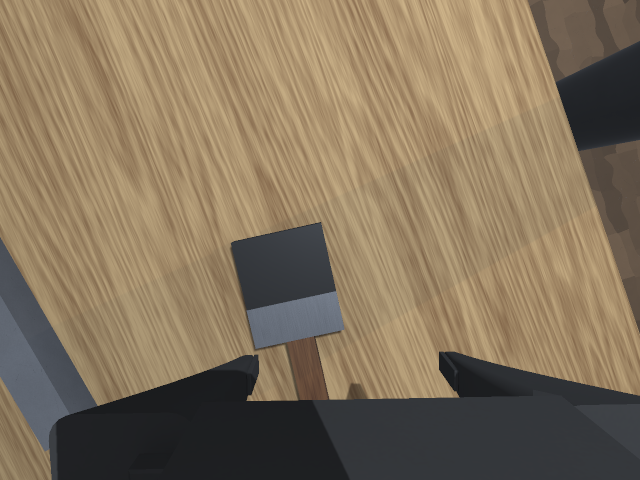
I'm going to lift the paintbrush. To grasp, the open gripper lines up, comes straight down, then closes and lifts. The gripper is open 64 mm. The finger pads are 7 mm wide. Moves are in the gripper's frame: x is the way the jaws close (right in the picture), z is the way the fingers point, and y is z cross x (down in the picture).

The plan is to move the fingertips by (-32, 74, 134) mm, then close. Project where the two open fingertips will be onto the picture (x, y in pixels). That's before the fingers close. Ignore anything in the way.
(240, 397) and (335, 396)

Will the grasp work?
Yes

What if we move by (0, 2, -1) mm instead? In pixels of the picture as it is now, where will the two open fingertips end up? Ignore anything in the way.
(258, 370) and (439, 367)

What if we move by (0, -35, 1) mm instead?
(256, 265) and (438, 262)

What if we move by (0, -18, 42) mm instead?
(270, 289) and (413, 287)

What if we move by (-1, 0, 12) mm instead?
(259, 352) and (426, 349)
